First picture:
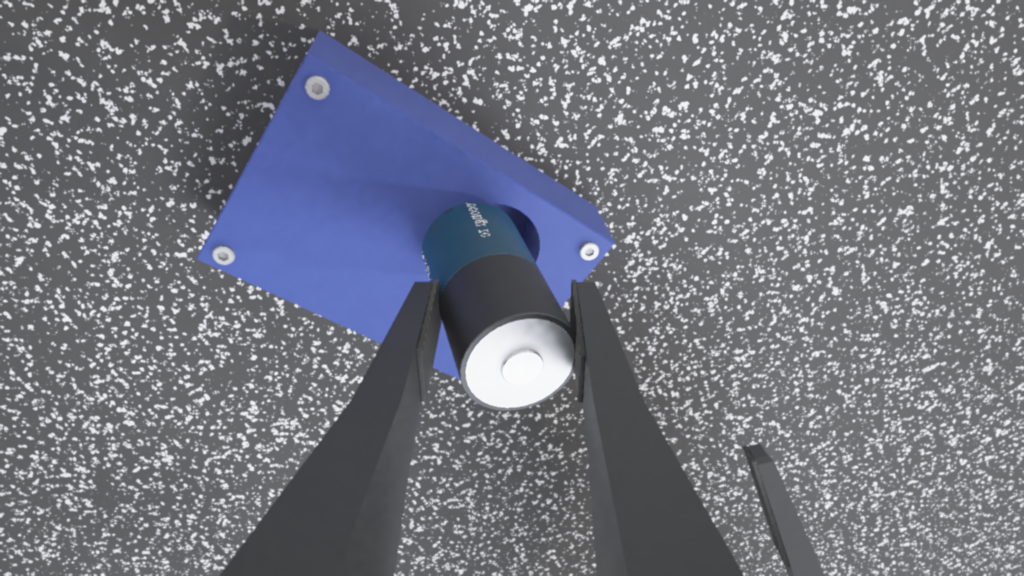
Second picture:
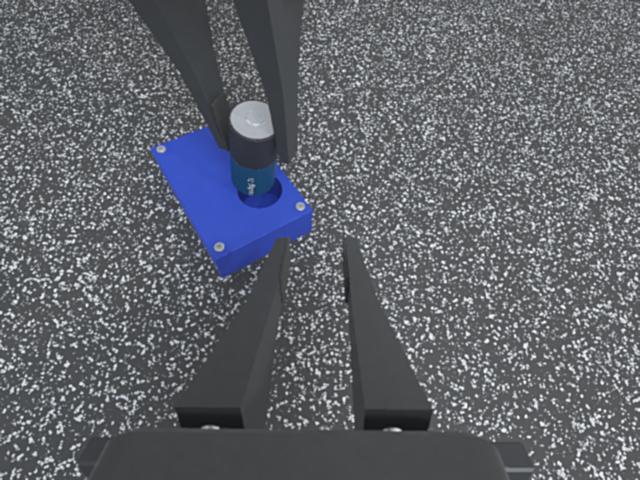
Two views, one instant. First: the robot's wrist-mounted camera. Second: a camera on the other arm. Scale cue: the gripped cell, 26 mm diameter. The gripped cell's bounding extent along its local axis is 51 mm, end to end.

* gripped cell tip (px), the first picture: [470, 245]
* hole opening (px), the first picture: [491, 248]
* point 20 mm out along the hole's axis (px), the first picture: [498, 287]
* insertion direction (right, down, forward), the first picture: [-0.12, -0.53, 0.84]
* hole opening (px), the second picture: [259, 189]
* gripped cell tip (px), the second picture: [252, 177]
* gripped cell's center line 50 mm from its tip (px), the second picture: [255, 119]
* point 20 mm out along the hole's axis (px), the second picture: [257, 168]
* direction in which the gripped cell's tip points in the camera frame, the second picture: [-0.19, 0.41, 0.89]
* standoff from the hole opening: 4.7 mm
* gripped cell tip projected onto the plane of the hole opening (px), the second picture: [253, 182]
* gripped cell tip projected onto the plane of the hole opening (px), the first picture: [469, 237]

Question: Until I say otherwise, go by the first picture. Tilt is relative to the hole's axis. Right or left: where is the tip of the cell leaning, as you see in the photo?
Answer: left

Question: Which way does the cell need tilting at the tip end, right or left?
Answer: Right

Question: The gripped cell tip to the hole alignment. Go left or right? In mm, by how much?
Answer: right, 5.5 mm

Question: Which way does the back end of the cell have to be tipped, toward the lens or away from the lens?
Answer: Toward the lens

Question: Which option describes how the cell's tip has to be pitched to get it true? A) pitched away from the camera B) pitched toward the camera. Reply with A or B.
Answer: A

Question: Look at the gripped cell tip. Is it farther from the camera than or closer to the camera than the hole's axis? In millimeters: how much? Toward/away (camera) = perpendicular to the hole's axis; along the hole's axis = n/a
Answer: closer, 4.5 mm

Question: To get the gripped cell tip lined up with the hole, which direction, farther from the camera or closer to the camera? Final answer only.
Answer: farther
